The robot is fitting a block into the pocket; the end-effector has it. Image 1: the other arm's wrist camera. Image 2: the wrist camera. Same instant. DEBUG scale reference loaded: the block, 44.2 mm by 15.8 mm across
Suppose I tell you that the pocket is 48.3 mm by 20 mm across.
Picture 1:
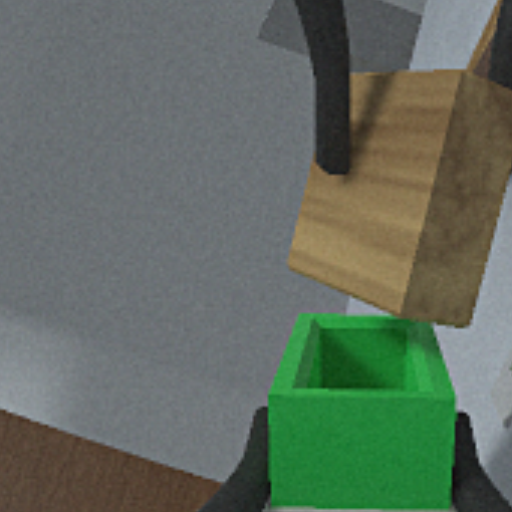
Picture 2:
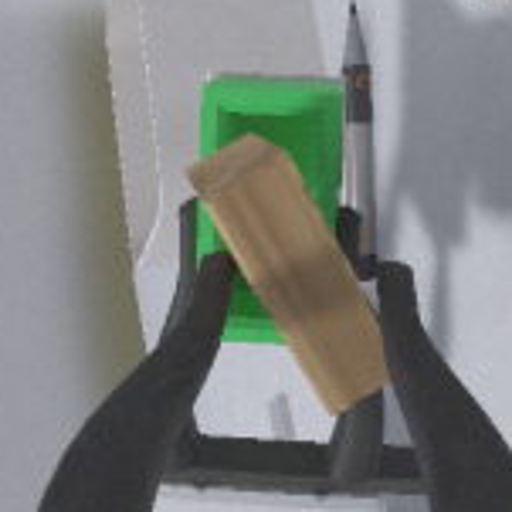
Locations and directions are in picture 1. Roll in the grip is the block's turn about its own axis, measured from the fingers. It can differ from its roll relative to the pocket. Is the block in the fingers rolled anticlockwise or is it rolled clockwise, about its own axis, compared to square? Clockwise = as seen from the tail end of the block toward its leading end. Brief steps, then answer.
Across its leading end, its midline runs from (339, 291) to (397, 301)
Square in the fingers, that would run from (334, 288) to (403, 305)
So it's rolled about 32° anticlockwise
Answer: Anticlockwise
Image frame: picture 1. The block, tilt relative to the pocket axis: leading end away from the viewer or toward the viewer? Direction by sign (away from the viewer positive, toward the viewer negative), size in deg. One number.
-6
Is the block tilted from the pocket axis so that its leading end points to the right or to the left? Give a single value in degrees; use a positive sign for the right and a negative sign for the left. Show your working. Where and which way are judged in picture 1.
Leading end at (369, 296)
30 mm back along its center line: (406, 148)
If it were straight, that would be at (372, 143)
The difference has a component of 34.5 px to the right
At about 5.21 px/mm, that's 34.5 / 5.21 = 6.6 mm
Its tail end leans asin(6.6 / 30) = 13° that way, so its leading end points to the left
Answer: -13
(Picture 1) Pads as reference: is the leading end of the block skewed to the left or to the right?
Left
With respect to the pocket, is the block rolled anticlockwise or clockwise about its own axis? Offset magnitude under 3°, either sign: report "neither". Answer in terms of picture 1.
Anticlockwise
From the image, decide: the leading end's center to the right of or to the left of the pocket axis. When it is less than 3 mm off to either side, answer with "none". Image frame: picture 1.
none
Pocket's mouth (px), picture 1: (363, 348)
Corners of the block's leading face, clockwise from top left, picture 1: (291, 270), (345, 280), (461, 328), (400, 318)
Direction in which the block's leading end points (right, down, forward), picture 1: [-0.24, 0.95, 0.19]
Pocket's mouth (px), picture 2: (266, 222)
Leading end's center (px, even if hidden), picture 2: (267, 240)
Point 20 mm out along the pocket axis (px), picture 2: (260, 247)
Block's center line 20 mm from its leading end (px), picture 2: (284, 260)
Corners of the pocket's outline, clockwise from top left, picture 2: (225, 113), (316, 118), (305, 324), (219, 319)
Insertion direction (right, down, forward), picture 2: [0.02, -0.24, 0.97]
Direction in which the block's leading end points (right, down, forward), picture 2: [-0.20, -0.15, 0.97]
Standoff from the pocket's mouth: 10.8 mm
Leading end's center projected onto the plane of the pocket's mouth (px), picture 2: (270, 226)
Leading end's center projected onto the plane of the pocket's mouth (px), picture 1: (367, 349)
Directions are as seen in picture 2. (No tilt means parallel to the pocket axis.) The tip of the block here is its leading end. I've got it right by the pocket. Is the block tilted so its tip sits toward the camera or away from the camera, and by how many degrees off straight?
Tip away from the camera, 8°
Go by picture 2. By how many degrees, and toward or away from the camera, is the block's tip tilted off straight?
8 degrees, away from the camera.
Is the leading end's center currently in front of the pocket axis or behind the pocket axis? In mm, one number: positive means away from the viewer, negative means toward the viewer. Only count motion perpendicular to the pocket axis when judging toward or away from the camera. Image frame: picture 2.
0.9
